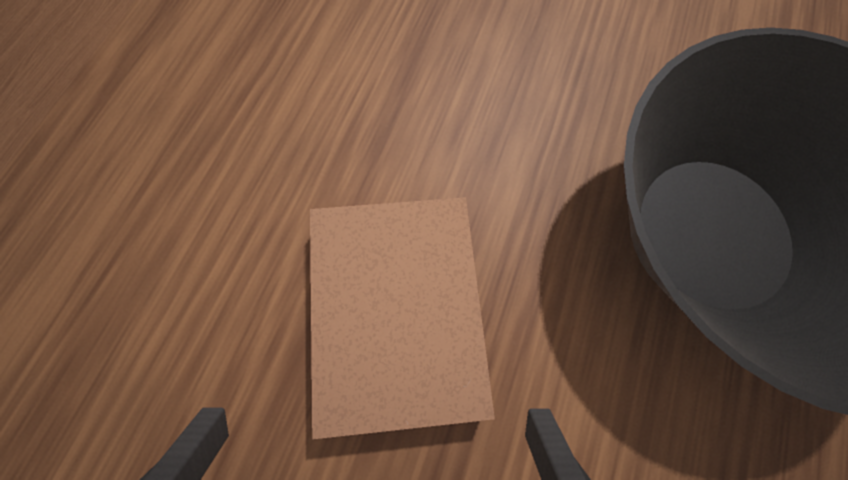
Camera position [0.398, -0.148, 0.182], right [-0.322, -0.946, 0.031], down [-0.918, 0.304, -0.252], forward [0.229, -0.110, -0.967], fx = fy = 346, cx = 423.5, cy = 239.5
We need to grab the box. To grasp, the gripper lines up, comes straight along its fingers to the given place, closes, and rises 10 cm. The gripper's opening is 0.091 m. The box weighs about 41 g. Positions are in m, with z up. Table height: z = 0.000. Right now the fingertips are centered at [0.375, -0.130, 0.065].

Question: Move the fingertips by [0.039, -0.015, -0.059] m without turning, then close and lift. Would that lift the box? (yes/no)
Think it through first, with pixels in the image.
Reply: Open fingertips: [304, 298] and [486, 300]
Their height above the table: 0.007 m
Way in: clear.
The fingers overlap it by 0.019 m from their tips.
Width at the pads: 0.078 m
Once gripped, the pads press on it about 5° from head-on.
Weight: about 41 g
Center of mass: [397, 308]
The pads can hold that.
Answer: yes
